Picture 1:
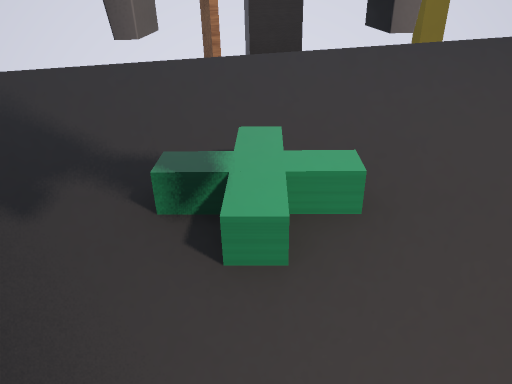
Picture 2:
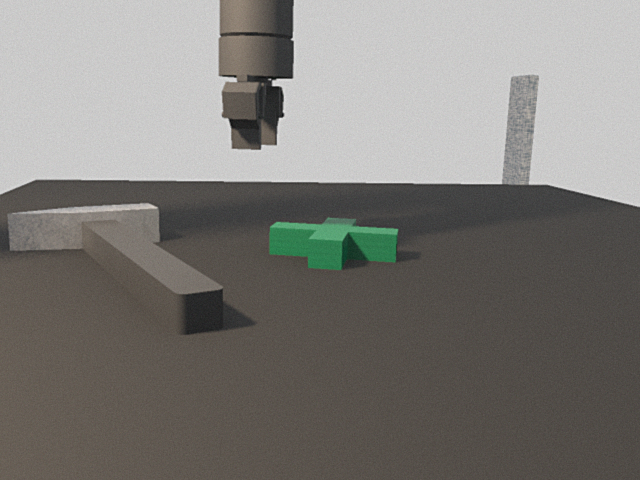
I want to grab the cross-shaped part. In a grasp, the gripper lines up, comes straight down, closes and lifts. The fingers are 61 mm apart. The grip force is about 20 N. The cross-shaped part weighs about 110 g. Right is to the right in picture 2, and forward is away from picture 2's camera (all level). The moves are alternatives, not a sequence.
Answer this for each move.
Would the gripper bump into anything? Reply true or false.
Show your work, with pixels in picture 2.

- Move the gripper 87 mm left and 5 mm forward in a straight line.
Path of the gripper's tip: [255, 147] to [156, 143]
Height above the table: 92 mm to 92 mm
Nothing is in the way.
Answer: false

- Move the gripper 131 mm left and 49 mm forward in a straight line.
Path of the gripper's tip: [255, 147] to [120, 139]
Height above the table: 92 mm to 92 mm
Nothing is in the way.
Answer: false

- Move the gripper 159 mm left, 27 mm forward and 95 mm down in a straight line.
Path of the gripper's tip: [255, 147] to [86, 243]
Height above the table: 92 mm to -3 mm
After 119 mm, a finger hits the hammer at [146, 204].
Answer: true
